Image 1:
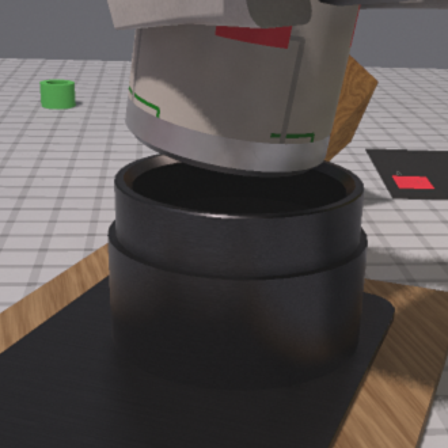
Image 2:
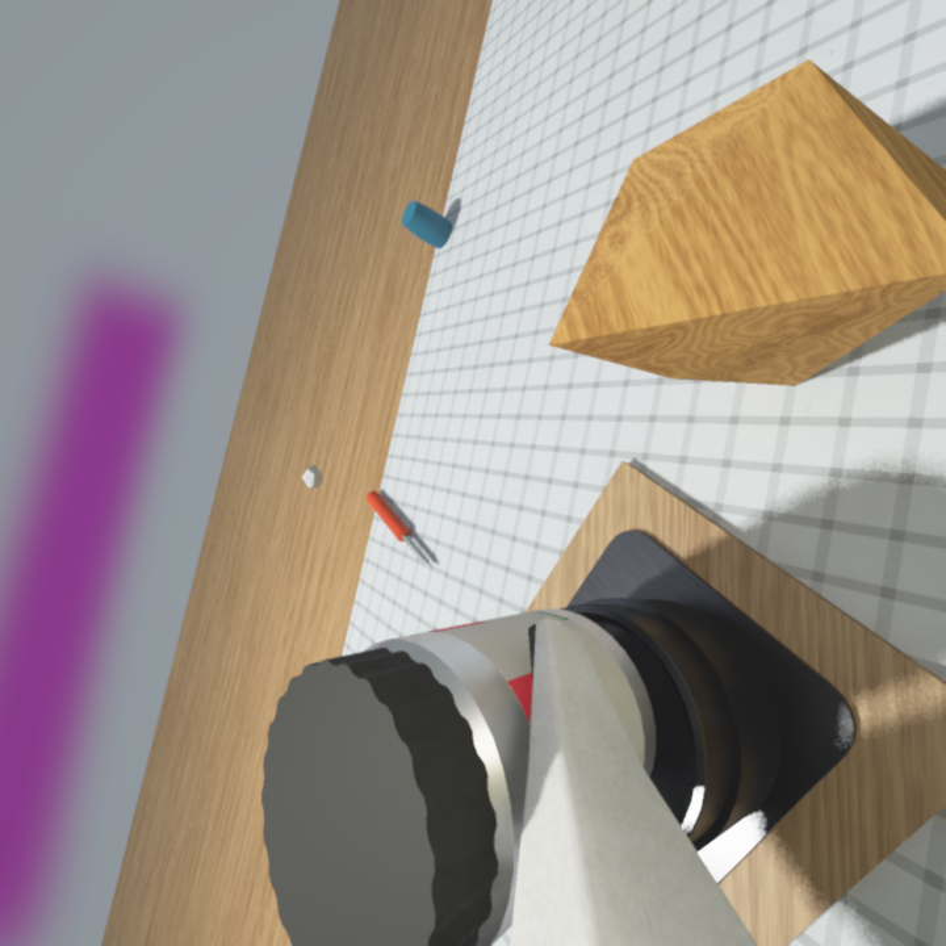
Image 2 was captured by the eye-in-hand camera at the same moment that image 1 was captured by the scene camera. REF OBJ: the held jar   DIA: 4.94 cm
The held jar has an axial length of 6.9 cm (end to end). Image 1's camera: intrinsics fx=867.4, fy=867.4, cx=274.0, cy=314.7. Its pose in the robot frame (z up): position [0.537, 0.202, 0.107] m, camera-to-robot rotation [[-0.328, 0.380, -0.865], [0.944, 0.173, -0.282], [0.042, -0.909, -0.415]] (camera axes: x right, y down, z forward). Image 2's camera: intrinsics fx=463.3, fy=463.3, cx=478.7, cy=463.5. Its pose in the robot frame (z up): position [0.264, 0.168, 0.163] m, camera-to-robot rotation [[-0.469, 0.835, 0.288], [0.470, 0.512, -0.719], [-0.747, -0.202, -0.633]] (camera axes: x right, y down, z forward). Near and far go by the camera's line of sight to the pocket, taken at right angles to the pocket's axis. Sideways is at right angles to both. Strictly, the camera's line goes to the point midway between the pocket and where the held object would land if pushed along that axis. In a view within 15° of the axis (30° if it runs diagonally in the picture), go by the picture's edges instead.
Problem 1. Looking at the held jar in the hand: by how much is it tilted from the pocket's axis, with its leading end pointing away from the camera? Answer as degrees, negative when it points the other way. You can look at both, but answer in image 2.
5
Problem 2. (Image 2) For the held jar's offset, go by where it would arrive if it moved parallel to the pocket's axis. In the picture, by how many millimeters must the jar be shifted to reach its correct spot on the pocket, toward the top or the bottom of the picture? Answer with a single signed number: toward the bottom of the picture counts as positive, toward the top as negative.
+5 mm
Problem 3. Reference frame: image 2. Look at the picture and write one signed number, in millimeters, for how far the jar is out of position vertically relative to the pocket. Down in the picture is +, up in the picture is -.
-5 mm
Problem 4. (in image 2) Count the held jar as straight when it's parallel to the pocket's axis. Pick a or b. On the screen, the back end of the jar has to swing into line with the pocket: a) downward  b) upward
b
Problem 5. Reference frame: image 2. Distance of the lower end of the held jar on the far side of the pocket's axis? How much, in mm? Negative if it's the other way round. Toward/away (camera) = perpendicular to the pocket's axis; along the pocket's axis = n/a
1
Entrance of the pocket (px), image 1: [240, 177]
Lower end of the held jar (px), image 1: [225, 143]
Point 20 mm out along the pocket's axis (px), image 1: [242, 95]
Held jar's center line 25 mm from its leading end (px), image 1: [243, 39]
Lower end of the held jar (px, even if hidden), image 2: [564, 705]
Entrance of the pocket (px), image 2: [590, 723]
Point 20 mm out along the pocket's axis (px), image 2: [540, 736]
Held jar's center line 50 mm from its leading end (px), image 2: [421, 777]
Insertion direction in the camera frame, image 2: [0.75, 0.20, 0.63]
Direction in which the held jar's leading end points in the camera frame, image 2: [0.66, 0.12, 0.74]
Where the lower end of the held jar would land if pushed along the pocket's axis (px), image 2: [582, 702]
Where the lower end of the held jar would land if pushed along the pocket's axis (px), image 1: [224, 173]
